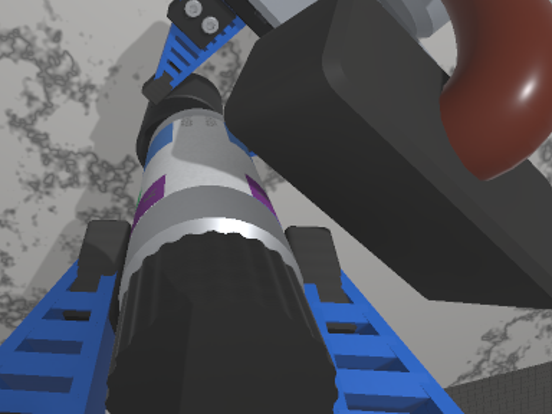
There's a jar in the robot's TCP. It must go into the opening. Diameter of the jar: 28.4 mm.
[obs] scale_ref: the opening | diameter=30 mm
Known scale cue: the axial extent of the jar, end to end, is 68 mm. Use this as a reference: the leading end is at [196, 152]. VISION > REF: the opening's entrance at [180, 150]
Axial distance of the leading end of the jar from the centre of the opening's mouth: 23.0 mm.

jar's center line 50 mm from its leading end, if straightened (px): [187, 328]
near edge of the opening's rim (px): [183, 116]
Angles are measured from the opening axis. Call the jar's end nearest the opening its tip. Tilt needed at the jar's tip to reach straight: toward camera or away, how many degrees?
Toward, 13°
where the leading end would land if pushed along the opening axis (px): [198, 112]
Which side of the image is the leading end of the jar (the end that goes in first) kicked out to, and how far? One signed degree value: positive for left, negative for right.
3°
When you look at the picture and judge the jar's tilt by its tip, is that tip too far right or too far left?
The tip is too far left.
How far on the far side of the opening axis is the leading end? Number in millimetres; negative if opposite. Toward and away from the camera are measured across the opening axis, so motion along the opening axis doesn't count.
-16.9
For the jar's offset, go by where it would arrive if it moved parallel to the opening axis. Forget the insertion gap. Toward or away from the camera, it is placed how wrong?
Too much toward the camera
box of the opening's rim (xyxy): [140, 116, 220, 182]
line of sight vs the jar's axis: 24 degrees
